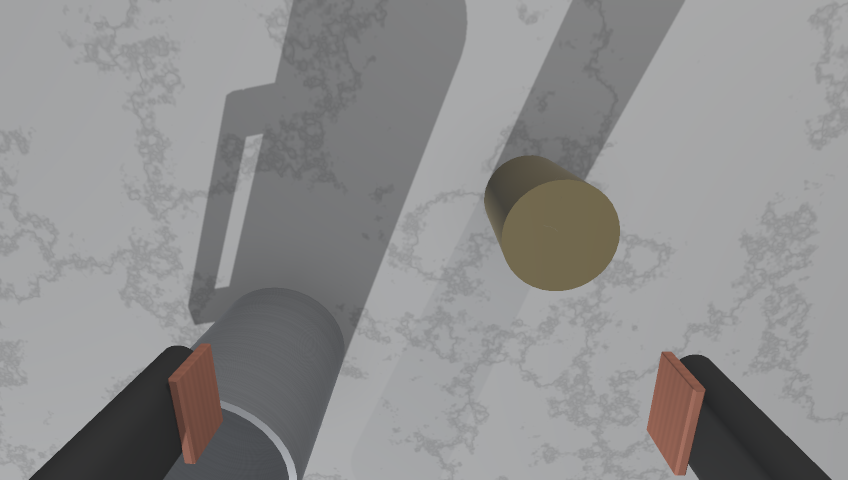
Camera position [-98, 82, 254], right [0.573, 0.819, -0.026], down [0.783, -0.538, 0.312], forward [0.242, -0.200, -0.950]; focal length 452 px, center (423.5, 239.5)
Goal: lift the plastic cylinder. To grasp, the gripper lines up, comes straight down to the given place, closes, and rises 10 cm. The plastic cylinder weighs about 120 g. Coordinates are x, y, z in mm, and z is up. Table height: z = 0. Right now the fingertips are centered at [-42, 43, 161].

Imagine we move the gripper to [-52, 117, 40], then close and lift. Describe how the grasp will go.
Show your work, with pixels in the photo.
Open fingertips: [440, 130] and [671, 131]
Their height above the table: 40 mm
Way in: clear.
Between the pads: nothing. They close 5 mm to the side of it.
Answer: The fingers miss it, and close on air.
